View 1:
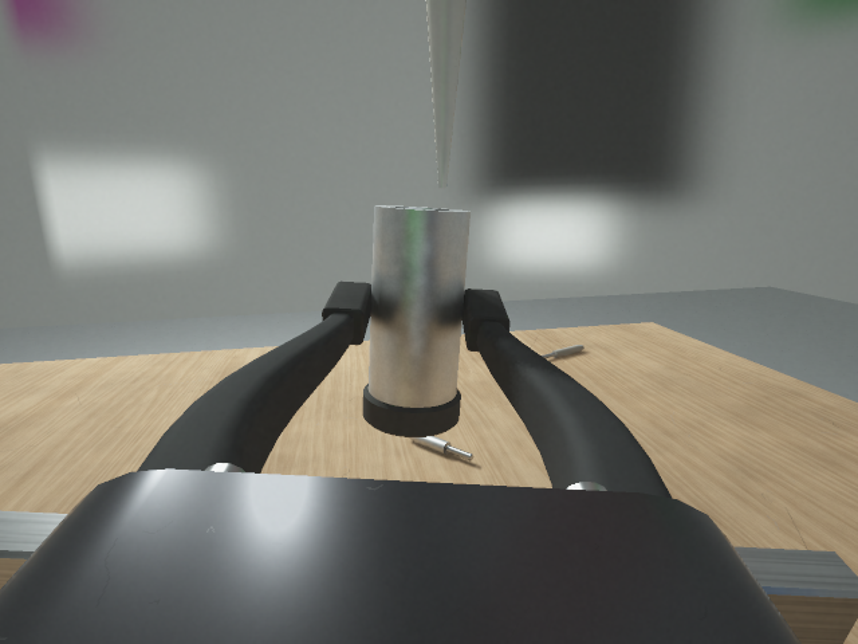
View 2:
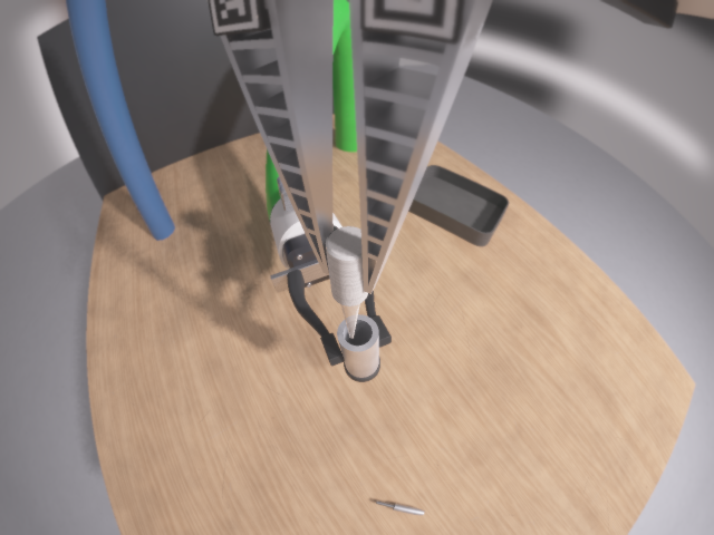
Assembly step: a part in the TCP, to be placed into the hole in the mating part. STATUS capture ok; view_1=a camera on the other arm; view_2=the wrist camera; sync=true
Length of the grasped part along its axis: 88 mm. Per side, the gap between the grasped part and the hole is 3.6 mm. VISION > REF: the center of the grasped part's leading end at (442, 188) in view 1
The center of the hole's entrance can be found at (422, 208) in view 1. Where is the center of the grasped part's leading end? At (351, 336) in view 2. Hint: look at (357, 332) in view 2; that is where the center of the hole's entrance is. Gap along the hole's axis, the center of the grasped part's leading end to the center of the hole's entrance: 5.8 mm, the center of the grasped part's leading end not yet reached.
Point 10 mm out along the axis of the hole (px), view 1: (424, 171)
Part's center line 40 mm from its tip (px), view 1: (445, 34)
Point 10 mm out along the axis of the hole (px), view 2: (356, 325)
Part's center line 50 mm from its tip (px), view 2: (350, 294)
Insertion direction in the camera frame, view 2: [0.06, 0.62, 0.78]
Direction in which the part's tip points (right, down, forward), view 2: [0.00, 0.60, 0.80]
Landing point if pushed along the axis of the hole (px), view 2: (352, 340)
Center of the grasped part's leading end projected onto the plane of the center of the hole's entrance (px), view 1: (441, 209)
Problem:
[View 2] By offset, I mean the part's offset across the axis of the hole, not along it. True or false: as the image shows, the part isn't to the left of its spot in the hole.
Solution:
False
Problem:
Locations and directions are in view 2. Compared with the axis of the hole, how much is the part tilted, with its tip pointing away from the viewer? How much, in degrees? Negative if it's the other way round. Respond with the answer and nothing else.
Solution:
+2
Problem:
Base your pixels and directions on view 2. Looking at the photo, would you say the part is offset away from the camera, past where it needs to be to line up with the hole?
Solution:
No
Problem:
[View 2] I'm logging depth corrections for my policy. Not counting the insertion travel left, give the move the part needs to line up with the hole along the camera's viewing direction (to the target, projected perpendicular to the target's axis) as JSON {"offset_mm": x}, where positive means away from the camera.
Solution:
{"offset_mm": 5.0}
